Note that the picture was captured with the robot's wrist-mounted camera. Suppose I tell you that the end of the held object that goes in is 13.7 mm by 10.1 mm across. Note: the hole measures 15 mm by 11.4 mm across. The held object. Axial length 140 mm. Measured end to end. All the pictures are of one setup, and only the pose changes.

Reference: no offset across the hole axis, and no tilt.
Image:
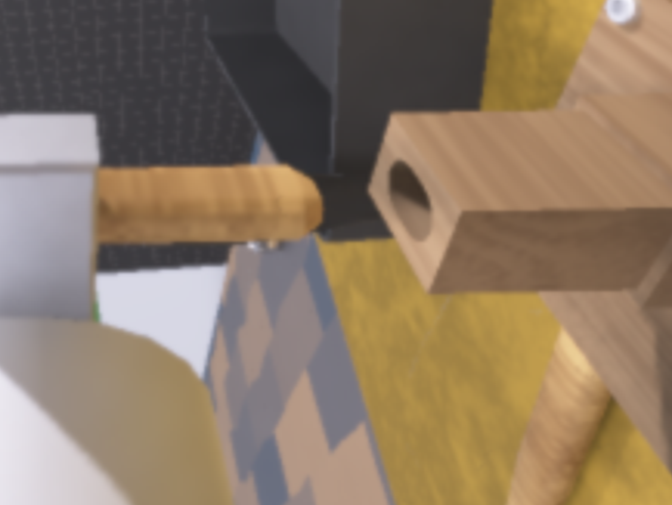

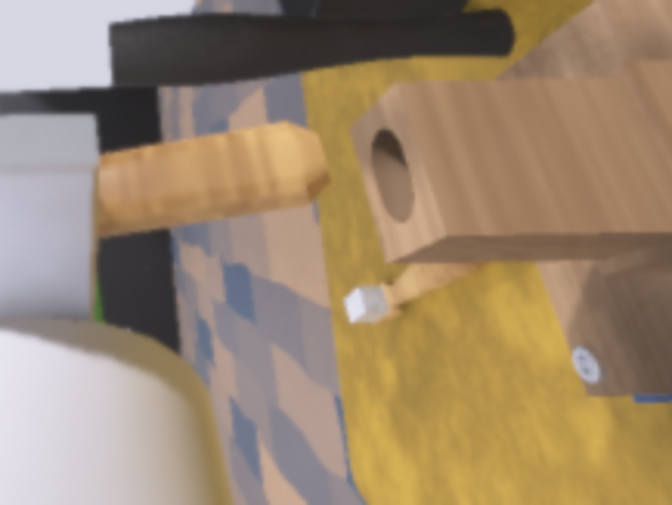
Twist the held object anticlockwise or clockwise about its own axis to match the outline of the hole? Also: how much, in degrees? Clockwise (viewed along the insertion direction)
0°
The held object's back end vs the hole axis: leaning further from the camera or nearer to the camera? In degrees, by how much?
further, 17°
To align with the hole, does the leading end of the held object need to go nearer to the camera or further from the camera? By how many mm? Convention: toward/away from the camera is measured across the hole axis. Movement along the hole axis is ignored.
further, 1.1 mm
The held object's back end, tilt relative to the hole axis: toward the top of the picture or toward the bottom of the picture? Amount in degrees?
down, 8°
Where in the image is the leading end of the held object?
[323, 158]
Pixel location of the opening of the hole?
[391, 174]
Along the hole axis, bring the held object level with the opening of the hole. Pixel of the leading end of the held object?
[392, 156]
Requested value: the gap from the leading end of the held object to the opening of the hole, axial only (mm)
11.2 mm

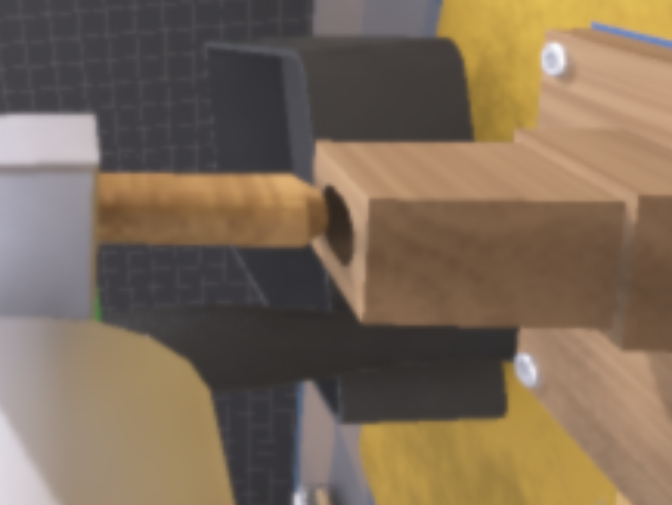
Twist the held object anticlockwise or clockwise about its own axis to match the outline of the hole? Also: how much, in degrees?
anticlockwise, 3°
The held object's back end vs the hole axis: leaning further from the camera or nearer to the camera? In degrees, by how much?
0°
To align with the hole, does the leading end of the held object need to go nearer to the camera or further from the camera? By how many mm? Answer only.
nearer, 4.0 mm
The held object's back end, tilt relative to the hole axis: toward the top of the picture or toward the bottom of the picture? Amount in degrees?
0°
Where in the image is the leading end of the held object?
[319, 210]
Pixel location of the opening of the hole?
[336, 224]
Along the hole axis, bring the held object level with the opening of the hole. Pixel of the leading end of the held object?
[327, 210]
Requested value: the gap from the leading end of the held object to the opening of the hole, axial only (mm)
1.3 mm

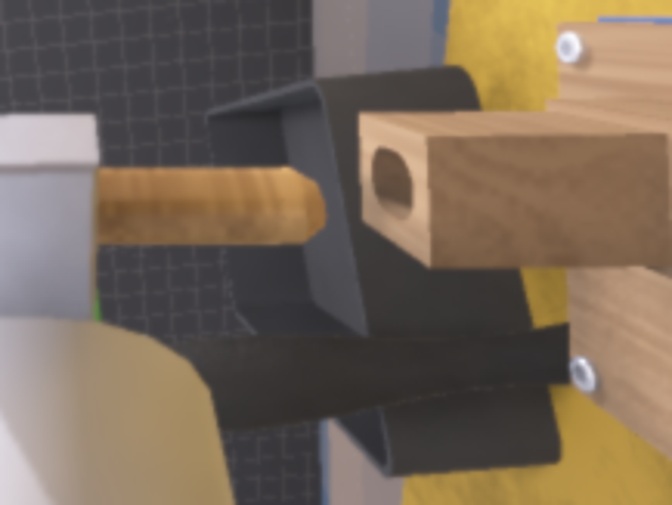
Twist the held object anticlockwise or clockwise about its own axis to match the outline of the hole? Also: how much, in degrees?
anticlockwise, 31°
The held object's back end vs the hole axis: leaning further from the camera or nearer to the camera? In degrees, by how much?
0°
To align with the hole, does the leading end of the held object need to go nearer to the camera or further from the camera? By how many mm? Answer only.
nearer, 4.5 mm
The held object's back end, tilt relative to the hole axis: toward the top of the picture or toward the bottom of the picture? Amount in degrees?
0°
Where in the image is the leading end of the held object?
[317, 204]
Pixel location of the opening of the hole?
[391, 182]
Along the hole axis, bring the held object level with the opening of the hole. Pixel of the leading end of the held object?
[382, 204]
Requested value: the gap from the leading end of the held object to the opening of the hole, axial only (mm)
11.4 mm

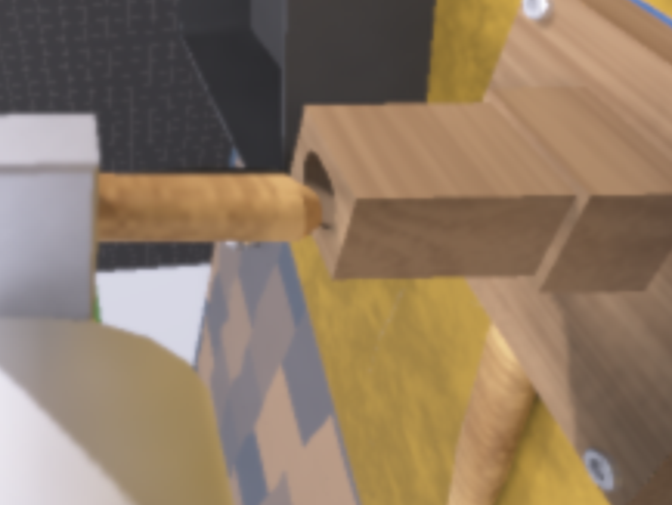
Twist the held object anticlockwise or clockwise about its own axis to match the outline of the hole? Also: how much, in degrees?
clockwise, 27°
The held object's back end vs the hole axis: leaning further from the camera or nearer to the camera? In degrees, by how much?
nearer, 1°
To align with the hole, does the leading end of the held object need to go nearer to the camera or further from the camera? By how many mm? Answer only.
further, 2.7 mm
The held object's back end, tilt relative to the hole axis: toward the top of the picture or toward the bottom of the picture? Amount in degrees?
up, 1°
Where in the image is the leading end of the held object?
[312, 207]
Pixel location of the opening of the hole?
[318, 189]
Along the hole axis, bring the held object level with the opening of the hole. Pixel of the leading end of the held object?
[326, 207]
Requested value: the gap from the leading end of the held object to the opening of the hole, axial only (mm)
2.5 mm

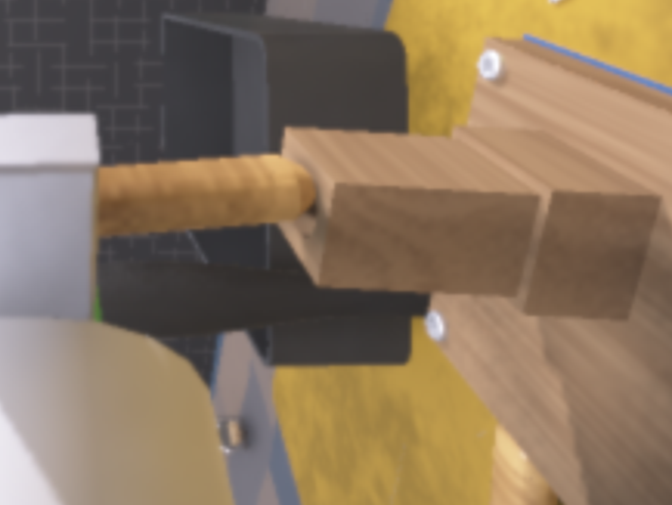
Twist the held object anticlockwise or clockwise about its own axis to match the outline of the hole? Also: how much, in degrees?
anticlockwise, 1°
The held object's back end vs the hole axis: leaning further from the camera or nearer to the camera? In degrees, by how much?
nearer, 2°
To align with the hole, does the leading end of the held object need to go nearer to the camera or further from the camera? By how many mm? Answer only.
further, 4.8 mm
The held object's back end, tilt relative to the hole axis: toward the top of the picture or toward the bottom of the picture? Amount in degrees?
down, 7°
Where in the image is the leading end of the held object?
[304, 185]
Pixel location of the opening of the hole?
[300, 201]
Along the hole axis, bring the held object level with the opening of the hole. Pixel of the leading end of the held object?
[309, 185]
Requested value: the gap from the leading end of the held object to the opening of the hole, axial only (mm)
1.0 mm

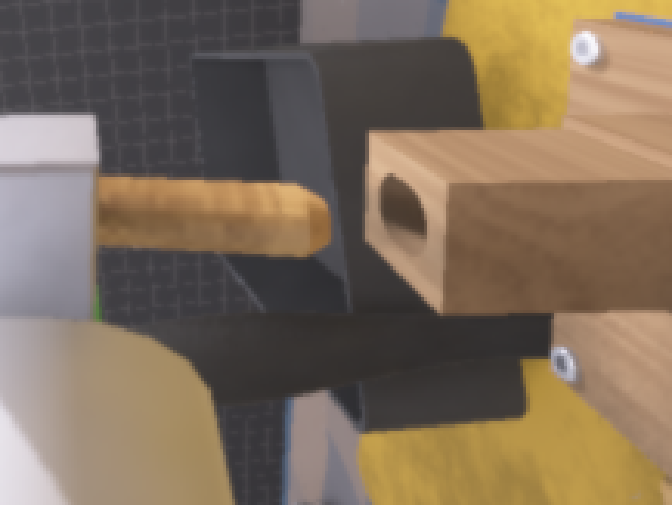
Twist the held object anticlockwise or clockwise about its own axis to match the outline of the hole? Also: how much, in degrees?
anticlockwise, 1°
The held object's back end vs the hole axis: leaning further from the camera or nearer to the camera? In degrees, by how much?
further, 7°
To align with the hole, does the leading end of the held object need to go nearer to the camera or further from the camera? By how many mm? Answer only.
nearer, 4.1 mm
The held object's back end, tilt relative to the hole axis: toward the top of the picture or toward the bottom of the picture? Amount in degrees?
up, 4°
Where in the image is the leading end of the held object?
[325, 220]
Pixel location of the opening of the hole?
[401, 214]
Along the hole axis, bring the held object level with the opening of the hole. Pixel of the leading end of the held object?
[390, 219]
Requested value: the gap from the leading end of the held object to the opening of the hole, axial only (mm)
11.0 mm
